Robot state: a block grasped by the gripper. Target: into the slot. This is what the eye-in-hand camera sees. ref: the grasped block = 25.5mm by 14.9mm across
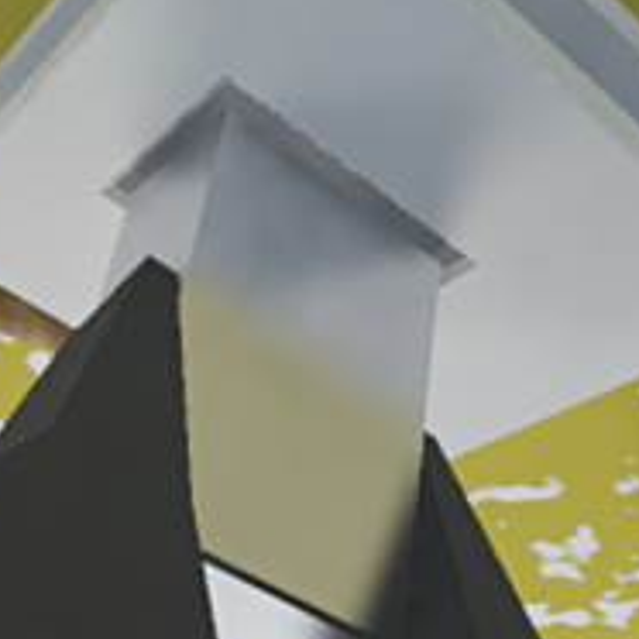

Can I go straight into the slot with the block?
Yes. It's lined up and straight, so push it straight in.

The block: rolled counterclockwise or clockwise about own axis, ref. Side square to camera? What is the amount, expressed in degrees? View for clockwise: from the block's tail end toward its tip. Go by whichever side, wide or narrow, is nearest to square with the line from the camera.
clockwise, 32 degrees

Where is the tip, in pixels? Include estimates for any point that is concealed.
[287, 225]

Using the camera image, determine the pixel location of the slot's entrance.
[289, 228]

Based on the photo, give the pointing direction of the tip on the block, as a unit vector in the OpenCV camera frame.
[0.16, -0.83, 0.53]

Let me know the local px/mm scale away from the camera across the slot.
7.3

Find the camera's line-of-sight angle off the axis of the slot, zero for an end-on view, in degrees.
48 degrees

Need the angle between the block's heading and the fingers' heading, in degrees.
14 degrees

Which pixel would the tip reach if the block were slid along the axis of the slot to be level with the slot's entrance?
[288, 223]

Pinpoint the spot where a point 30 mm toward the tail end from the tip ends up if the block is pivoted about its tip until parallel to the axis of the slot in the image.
[233, 504]
